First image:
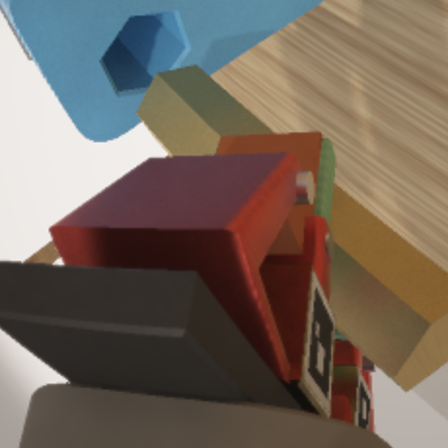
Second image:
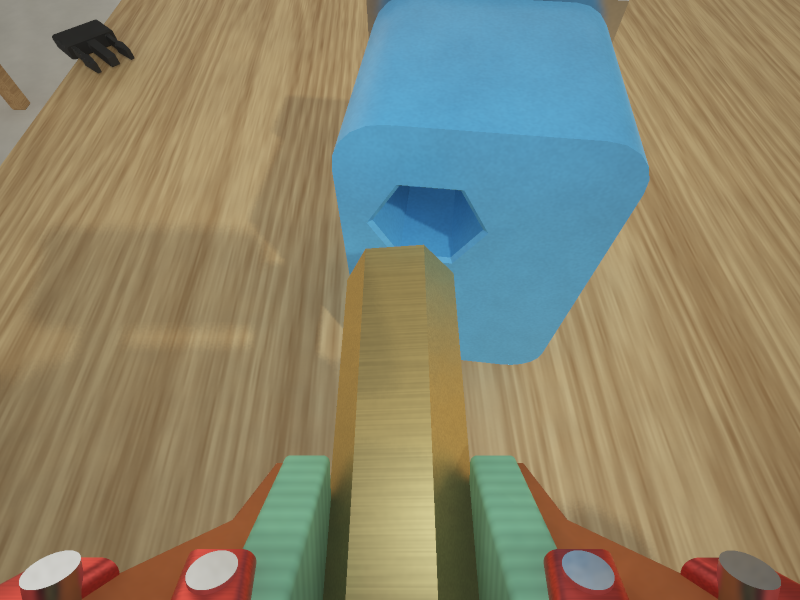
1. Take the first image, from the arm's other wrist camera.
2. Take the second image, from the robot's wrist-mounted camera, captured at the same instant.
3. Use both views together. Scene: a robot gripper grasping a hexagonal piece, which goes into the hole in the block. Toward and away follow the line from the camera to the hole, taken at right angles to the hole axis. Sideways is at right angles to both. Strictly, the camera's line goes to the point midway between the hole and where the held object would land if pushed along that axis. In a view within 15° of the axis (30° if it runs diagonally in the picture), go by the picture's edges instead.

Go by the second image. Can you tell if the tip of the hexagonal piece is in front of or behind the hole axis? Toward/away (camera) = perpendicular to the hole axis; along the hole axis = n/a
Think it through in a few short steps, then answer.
The second image: leading end at (399, 276), hole at (426, 228)
The first image: leading end at (175, 102), hole at (147, 54)
Let g be the gap along the axis, d the offset away from the second image's camera, and s the offset to the right in the second image
s ≈ -4.3 mm
In the second image it looks 10.1 mm out along the axis: 0.73 g + 0.68 d + 0.02 s = 10.1
In the first image it looks 2.9 mm across the axis (down is positive): -0.95 d - 0.3 s = 2.9
Solving: g = 15.5 mm, d = -1.7 mm
Final answer: in front
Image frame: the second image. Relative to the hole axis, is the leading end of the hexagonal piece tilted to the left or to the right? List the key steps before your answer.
Leading end at (399, 276)
30 mm back along its center line: (399, 427)
If it were straight, that would be at (377, 425)
The difference has a component of 22.1 px to the right
At about 6.2 px/mm, that's 22.1 / 6.2 = 3.6 mm
Its back end leans asin(3.6 / 30) = 7° that way, so its leading end points to the left
Final answer: left
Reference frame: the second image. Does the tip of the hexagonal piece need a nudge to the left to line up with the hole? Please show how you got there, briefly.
Leading end at (399, 276), hole at (426, 228)
Gap along the axis ≈ 15.3 mm
Pushed straight in, it lands at (408, 220)
Its miss has a component of 19.6 px to the left
Scale that way ≈ 4.54 px/mm
Offset = 19.6 / 4.54 = 4.3 mm
Final answer: no
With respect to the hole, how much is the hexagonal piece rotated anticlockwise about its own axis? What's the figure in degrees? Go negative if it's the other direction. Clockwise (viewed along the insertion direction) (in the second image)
6
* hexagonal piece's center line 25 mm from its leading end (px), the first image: (230, 157)
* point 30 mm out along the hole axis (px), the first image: (210, 122)
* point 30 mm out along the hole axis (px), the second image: (413, 349)
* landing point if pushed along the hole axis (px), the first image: (145, 69)
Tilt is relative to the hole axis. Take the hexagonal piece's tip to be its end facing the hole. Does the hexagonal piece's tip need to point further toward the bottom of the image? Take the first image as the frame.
No
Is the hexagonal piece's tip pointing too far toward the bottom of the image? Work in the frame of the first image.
Yes
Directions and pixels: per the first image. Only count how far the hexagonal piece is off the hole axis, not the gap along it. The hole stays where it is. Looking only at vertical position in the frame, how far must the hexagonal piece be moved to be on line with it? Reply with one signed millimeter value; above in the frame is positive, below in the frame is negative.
+2.8 mm
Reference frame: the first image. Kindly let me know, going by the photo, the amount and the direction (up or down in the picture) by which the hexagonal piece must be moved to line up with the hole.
Up, 2.8 mm
